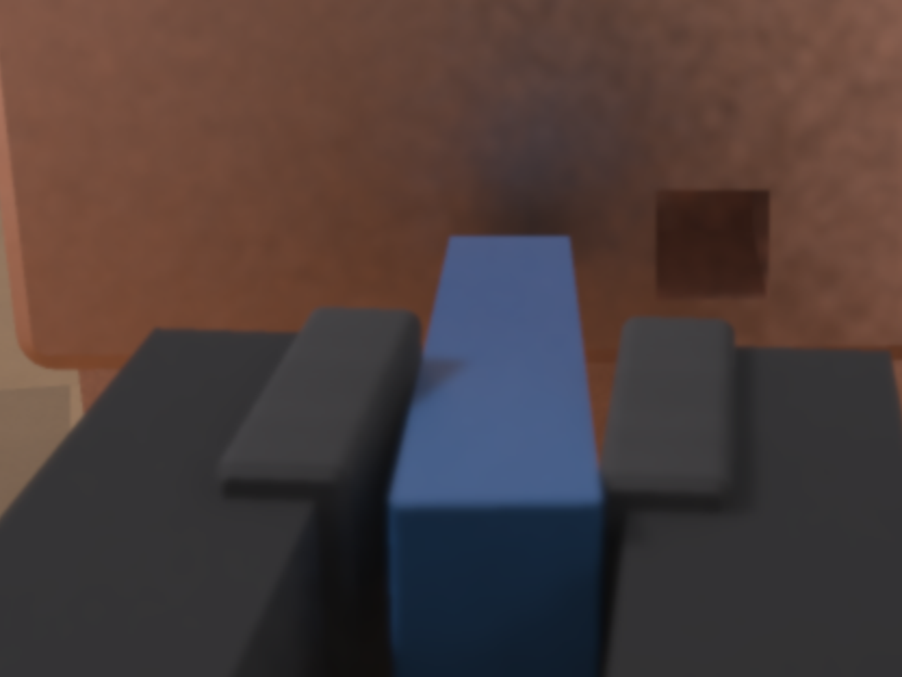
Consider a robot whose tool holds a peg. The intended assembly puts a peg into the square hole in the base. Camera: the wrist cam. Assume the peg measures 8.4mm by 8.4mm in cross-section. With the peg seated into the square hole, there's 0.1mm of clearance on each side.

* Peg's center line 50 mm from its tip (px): (500, 528)
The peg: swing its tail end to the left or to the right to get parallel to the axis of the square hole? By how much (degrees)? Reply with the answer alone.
Left, 3.1 degrees
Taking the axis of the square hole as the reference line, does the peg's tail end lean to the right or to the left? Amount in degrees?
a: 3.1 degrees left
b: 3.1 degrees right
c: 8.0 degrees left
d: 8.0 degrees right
b
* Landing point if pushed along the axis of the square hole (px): (517, 262)
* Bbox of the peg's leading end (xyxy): [450, 235, 569, 350]
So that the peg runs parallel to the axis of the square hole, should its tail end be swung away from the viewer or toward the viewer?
Away
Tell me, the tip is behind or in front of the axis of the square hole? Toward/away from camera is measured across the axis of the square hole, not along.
Behind
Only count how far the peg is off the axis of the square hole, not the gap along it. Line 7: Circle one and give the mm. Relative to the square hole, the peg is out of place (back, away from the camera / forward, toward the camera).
Back, away from the camera, 2.0 mm
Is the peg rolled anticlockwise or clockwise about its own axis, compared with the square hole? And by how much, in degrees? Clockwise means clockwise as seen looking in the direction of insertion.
Clockwise, 1.4 degrees
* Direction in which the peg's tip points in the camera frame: [-0.10, -0.23, 0.97]
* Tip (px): (510, 293)
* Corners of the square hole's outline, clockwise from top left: (655, 190), (769, 189), (768, 299), (656, 300)
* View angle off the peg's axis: 12.2 degrees
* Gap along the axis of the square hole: 8.4 mm
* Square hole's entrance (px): (712, 245)
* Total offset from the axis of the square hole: 14.9 mm
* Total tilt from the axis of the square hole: 5.5 degrees
